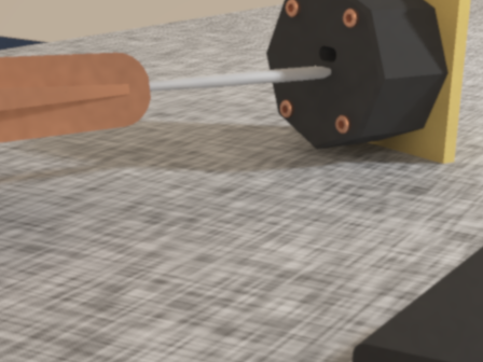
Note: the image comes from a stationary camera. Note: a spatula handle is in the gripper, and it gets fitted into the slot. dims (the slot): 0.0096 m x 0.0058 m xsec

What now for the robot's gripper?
Twist the spatula handle 6° clockwise, as seen from its tail end. Move the spatula handle 6.5 mm up in the image and 0.6 mm toward the camera. Then guide it straight in.
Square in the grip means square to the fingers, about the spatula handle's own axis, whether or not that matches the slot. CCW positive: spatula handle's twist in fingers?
-7°
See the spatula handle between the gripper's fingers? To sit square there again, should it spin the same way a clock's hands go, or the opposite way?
It should spin the opposite way to a clock's hands, by 7°.
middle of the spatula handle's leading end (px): (326,71)
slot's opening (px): (327,54)
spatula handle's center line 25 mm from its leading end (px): (276,75)
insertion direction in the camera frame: [0.75, -0.14, 0.65]
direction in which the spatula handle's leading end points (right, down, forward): [0.75, -0.14, 0.65]
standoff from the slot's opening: 0.6 mm
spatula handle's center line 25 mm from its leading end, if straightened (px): (276,75)
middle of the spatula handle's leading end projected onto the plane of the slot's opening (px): (327,71)
